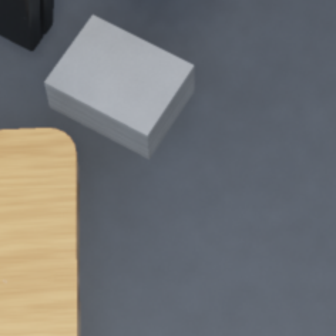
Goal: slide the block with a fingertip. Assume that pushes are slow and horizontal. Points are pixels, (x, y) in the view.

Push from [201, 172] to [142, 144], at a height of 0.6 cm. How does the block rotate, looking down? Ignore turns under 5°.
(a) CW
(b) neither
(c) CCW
a
